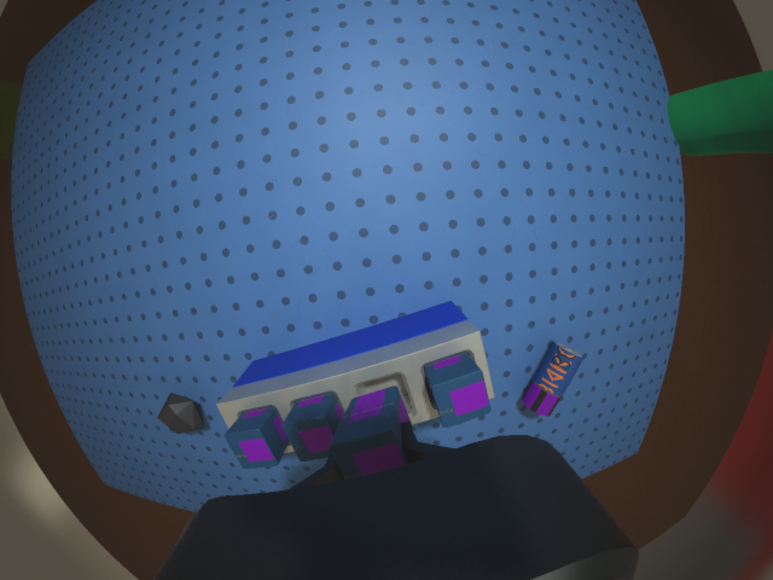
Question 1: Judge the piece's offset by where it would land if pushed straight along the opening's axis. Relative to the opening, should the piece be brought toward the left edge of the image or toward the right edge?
It should be brought toward the right edge.
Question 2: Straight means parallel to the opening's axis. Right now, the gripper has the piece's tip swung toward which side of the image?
Right
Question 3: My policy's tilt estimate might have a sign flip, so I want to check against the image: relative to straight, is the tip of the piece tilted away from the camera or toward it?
The tip is tilted away from the camera.
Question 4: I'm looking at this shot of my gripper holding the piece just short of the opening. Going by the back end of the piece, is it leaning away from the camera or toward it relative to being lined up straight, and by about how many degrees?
Toward the camera, 6°
